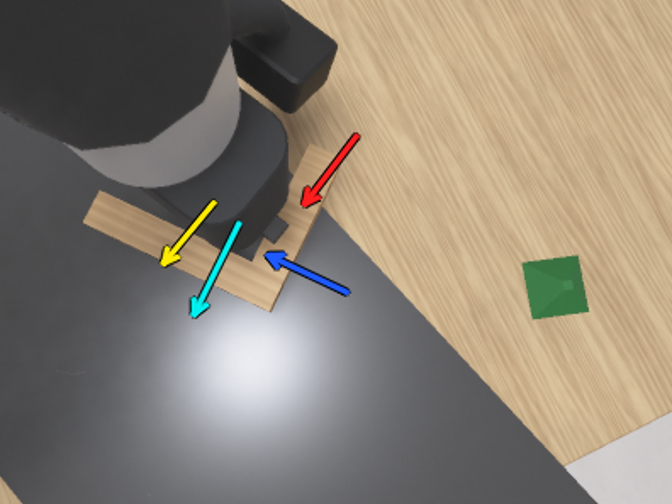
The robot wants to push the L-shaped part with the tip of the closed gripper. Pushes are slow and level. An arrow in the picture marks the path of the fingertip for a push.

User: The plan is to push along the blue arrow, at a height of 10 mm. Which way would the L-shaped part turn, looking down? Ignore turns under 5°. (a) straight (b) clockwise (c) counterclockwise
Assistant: a
